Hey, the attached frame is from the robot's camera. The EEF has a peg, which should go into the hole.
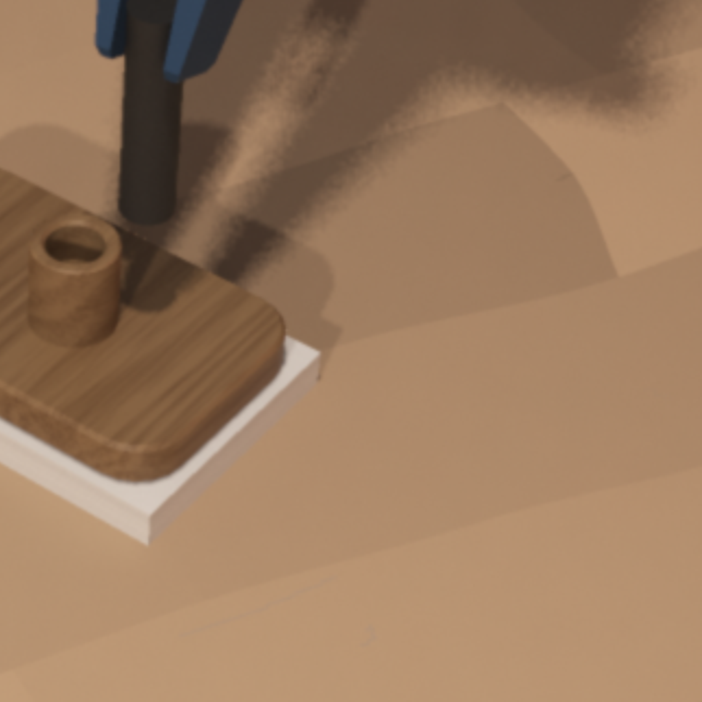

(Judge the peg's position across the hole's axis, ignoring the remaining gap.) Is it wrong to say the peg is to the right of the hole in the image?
No
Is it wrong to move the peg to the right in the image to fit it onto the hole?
Yes
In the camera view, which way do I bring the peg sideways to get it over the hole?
To the left
